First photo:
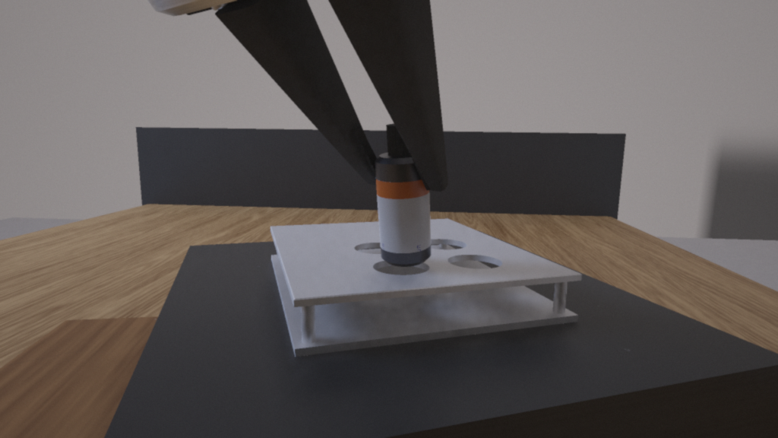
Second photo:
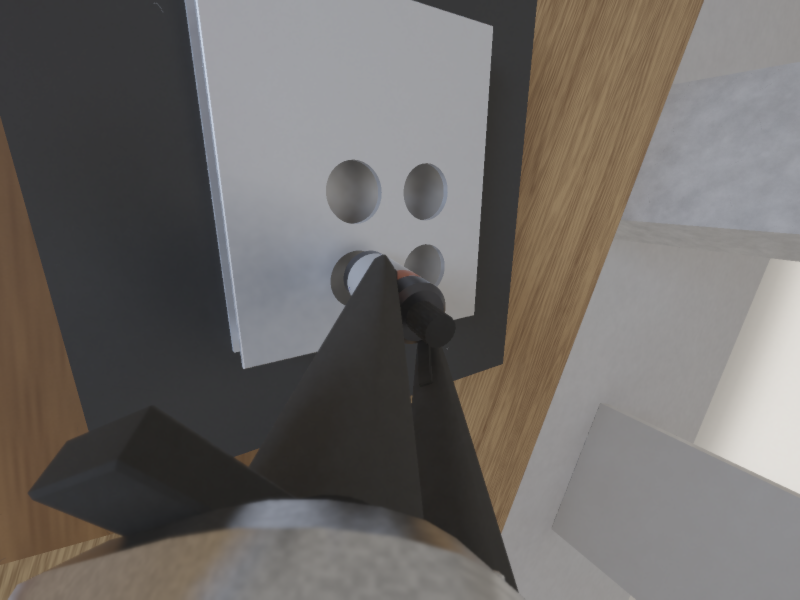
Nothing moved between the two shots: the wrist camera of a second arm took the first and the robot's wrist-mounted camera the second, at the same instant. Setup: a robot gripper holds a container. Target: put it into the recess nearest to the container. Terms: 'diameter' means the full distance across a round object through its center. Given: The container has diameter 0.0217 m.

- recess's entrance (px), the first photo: [401, 266]
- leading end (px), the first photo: [406, 258]
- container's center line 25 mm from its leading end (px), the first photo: [403, 203]
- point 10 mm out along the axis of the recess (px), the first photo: [401, 243]
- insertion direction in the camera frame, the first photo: [-0.01, 0.98, 0.18]
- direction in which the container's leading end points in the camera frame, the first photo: [0.06, 0.95, 0.29]
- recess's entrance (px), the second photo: [357, 279]
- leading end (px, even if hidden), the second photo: [366, 274]
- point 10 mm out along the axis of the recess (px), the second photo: [368, 284]
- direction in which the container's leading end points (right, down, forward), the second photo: [-0.47, -0.36, 0.81]
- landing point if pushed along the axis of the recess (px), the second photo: [363, 273]
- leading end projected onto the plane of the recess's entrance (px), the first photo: [406, 264]
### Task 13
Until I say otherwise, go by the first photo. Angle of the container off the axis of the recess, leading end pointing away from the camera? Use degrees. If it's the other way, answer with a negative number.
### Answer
7
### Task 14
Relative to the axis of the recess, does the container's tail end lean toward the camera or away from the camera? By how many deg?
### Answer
7° toward
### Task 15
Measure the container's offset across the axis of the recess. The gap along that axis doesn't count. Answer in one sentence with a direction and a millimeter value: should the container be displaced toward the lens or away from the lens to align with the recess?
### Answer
It should be displaced 3.0 mm toward the lens.
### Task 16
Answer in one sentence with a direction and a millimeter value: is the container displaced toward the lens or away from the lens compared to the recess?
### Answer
It is displaced 3.0 mm away from the lens.
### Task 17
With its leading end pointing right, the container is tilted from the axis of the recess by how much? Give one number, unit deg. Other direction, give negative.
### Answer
4
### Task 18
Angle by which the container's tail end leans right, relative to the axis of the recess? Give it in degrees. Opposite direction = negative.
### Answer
-4
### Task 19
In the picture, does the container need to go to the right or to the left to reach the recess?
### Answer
It needs to go to the left.
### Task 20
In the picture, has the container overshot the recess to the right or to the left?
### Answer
It has overshot to the right.
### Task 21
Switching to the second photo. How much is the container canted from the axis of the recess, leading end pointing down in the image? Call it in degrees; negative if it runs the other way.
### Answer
-7
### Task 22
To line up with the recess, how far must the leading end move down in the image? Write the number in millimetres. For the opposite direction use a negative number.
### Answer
3.2
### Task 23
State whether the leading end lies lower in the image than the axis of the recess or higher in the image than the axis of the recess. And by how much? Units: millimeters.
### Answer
3.2 mm higher
